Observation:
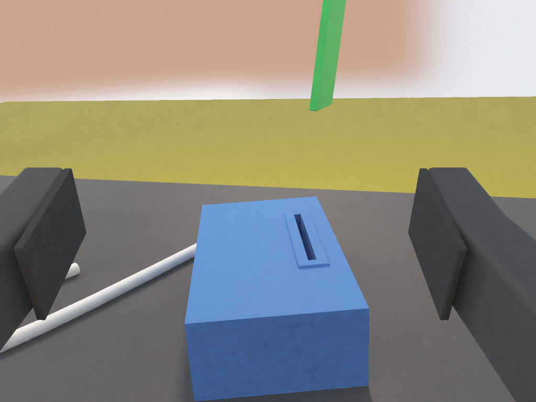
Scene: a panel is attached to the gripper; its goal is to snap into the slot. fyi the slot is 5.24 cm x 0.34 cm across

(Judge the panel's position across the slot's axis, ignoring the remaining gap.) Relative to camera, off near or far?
Near
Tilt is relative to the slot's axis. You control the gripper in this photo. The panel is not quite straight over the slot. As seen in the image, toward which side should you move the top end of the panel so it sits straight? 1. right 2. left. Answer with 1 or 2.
2
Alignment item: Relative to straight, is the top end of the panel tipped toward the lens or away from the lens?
The top end is tipped 6.0° away from the lens.
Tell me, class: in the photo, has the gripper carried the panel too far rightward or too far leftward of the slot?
It has carried it too far rightward.
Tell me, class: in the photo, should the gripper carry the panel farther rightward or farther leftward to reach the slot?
It should carry it farther leftward.
